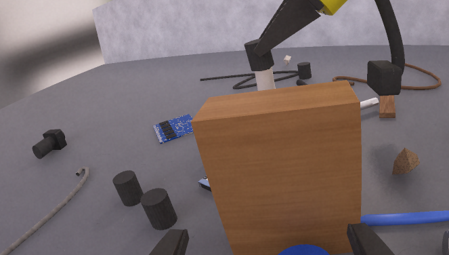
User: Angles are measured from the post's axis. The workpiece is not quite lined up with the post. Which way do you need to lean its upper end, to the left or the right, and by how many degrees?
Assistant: To the right, 6°
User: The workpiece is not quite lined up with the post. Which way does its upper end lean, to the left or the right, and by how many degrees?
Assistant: To the left, 6°
